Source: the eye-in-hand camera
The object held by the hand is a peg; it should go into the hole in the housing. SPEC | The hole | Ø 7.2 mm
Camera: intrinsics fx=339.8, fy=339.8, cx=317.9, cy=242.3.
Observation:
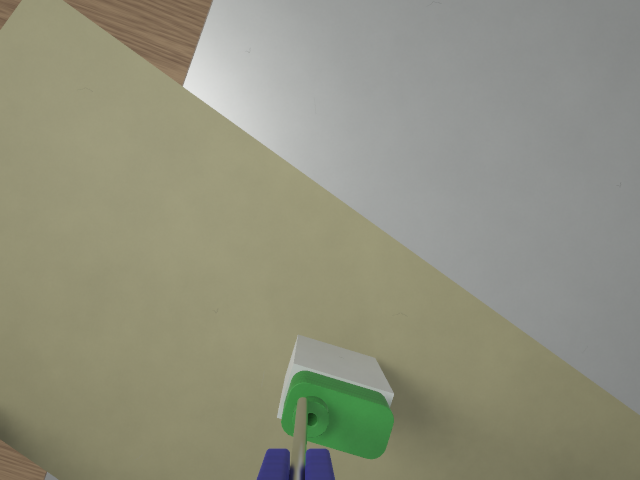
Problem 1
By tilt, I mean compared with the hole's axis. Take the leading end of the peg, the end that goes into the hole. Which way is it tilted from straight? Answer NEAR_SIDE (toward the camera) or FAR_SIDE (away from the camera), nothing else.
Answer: NEAR_SIDE
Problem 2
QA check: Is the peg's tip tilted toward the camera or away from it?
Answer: The tip is tilted 3.9° toward the camera.
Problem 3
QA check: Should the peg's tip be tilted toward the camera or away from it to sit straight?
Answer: The tip should be tilted 3.9° away from the camera.
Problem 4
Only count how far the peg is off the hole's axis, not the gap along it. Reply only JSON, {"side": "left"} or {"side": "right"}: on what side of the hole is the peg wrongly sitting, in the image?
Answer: {"side": "left"}
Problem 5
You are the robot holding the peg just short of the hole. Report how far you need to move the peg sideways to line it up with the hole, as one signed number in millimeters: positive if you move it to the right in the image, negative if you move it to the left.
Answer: +5 mm
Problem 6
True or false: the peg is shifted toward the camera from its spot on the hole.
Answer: True
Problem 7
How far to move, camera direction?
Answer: 10 mm away from the camera.
